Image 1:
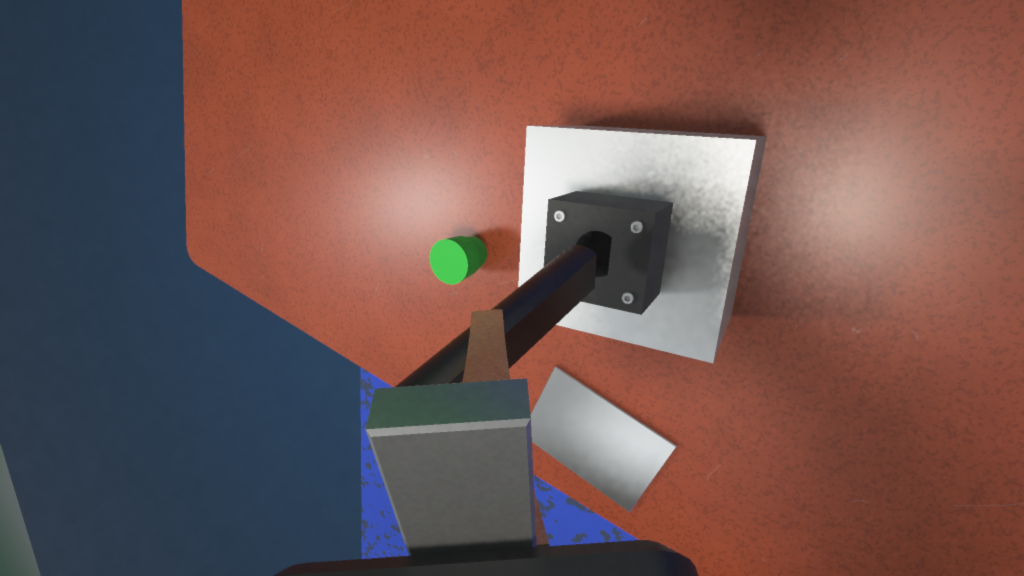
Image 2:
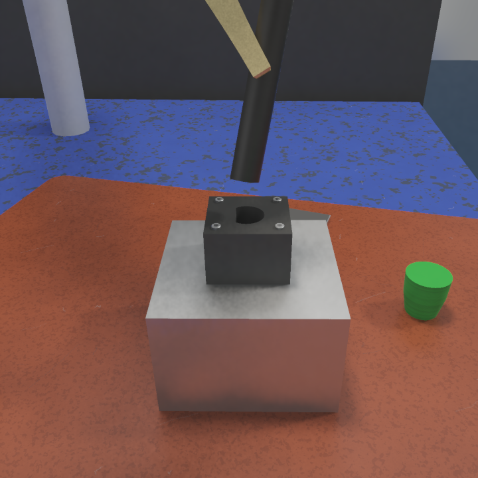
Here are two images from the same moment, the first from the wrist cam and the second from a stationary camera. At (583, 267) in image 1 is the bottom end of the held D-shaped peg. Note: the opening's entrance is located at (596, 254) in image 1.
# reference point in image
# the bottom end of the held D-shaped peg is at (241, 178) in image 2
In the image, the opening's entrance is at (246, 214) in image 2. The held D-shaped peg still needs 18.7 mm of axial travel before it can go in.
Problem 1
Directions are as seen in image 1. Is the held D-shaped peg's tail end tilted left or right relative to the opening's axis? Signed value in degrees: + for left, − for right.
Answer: 11.4

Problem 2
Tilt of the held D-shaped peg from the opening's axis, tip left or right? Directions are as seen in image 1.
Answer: right

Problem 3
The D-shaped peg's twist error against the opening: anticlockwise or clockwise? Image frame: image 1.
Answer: The twist error is clockwise.

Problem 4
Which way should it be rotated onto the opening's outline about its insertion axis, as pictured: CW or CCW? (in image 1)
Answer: CCW

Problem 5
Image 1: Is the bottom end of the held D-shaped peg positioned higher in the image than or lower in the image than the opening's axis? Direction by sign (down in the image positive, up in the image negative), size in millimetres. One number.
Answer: 0.1

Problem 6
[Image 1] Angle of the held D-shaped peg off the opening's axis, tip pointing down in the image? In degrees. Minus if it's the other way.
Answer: -16.5

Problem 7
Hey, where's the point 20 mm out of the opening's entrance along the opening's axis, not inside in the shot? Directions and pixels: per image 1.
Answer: (575, 267)

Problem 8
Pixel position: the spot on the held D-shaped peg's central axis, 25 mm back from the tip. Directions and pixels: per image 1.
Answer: (539, 305)

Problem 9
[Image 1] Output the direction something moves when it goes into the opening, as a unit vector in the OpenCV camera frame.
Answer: [0.48, -0.27, 0.84]

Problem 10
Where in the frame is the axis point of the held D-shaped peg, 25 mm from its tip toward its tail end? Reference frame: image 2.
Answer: (251, 123)

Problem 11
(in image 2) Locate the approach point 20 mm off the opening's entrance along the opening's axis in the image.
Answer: (246, 176)

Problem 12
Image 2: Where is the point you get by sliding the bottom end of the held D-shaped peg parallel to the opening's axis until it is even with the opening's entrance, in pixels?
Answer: (241, 214)

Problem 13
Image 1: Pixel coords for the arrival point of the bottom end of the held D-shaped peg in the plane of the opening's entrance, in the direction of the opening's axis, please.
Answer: (601, 255)

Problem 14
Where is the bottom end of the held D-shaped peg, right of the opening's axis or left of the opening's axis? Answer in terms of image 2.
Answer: left

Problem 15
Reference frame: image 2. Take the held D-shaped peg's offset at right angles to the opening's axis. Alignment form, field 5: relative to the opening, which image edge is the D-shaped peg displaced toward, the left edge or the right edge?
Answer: Left edge
